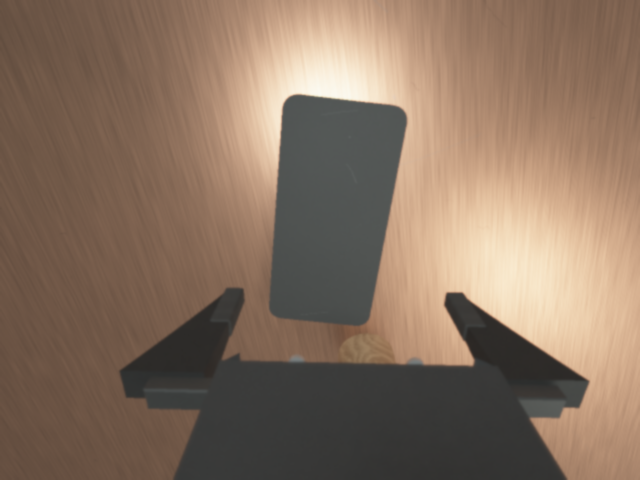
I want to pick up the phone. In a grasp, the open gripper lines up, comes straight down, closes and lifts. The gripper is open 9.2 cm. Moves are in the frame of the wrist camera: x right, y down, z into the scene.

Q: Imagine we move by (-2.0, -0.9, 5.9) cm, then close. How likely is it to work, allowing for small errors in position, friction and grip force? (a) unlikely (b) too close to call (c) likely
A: b

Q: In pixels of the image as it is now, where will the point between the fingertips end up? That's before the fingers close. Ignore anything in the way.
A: (305, 267)

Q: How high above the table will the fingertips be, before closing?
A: 0.9 cm

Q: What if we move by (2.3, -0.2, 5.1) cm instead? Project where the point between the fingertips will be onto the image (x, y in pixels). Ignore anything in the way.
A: (377, 280)

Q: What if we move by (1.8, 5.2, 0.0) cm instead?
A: (383, 408)

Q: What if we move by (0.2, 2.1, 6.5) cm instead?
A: (340, 313)

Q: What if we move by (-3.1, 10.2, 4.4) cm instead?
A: (285, 460)

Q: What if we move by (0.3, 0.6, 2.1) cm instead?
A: (346, 301)

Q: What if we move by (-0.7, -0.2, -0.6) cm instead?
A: (328, 295)

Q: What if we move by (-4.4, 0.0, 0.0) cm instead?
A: (248, 296)
